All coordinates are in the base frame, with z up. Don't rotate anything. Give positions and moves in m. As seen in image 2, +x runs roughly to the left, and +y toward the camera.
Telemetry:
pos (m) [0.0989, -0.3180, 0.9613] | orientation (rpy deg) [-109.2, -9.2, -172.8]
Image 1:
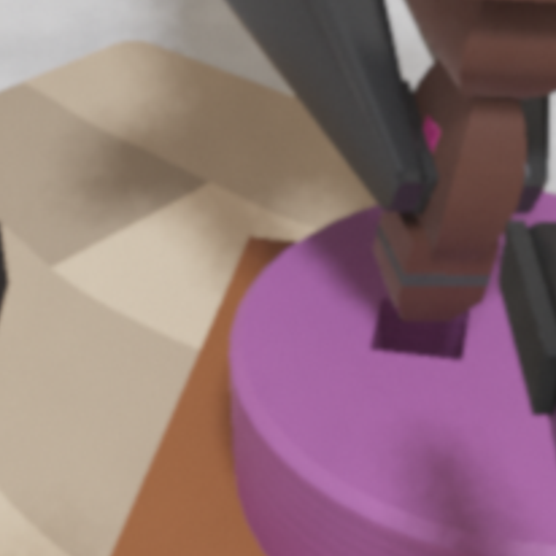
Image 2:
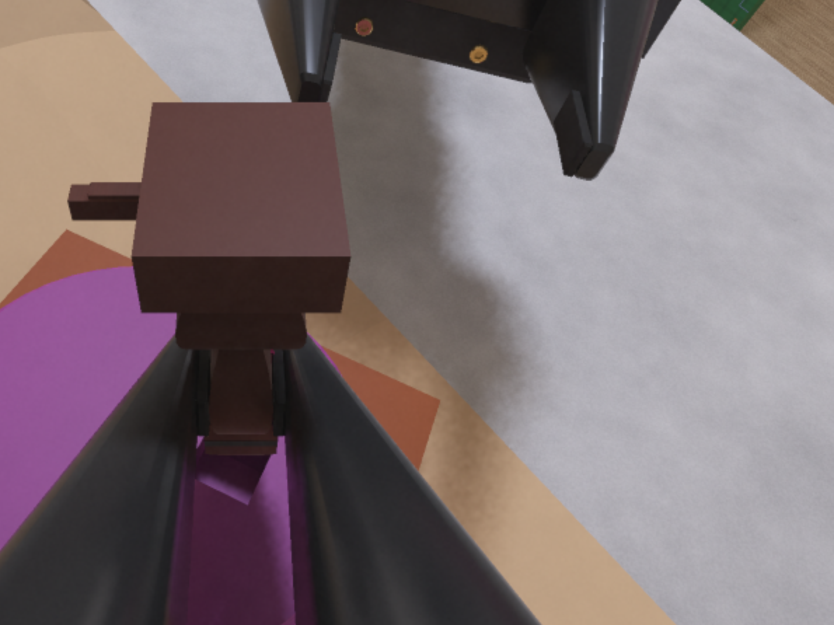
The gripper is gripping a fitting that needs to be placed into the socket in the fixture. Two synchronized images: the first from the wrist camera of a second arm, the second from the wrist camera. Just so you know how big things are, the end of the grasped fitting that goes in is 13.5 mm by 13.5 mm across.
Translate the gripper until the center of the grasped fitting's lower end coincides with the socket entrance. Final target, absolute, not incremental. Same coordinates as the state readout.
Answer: [0.0999, -0.3157, 0.9552]
